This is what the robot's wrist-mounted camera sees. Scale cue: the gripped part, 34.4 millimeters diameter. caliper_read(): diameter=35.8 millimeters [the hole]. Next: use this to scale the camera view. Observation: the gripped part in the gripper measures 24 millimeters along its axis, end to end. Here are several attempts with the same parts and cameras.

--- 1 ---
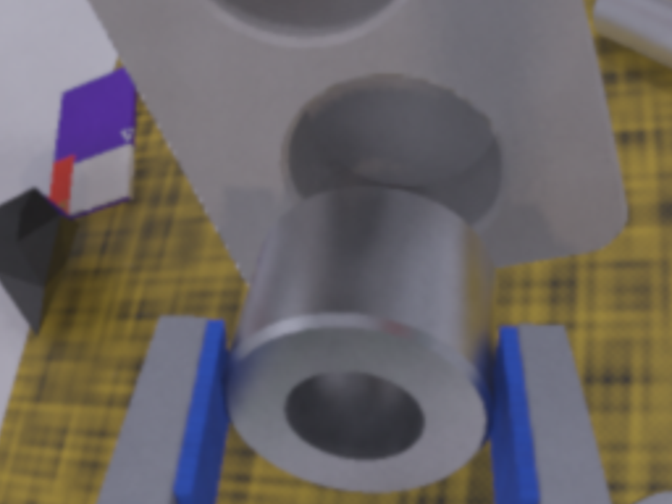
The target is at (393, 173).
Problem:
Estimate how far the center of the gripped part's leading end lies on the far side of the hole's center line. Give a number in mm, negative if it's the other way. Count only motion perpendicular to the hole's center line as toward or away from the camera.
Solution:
0
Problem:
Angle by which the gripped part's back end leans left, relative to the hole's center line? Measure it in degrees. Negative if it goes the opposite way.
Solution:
0
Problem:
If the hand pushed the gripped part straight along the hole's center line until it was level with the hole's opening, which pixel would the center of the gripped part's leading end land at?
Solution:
(392, 173)
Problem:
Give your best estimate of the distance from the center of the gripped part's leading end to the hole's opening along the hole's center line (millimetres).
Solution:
27

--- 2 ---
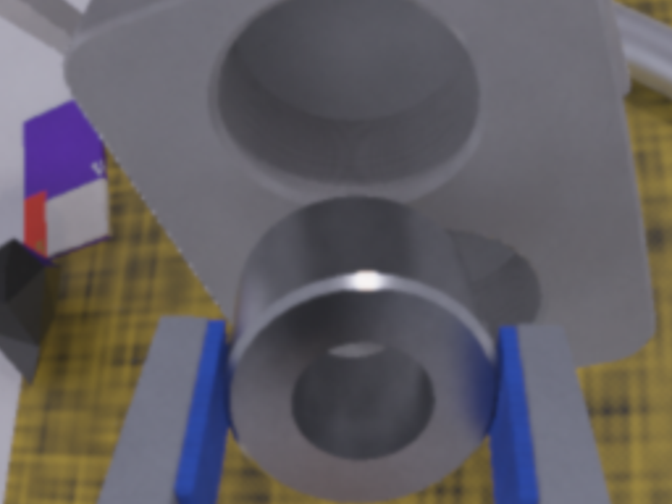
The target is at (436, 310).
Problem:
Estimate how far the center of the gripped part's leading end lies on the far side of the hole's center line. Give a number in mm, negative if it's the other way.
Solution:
-17
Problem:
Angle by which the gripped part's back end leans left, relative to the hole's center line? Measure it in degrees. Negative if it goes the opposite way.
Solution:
-5
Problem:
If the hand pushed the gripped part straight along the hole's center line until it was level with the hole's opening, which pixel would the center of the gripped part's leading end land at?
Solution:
(356, 242)
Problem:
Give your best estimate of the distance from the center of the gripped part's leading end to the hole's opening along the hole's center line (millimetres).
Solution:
13
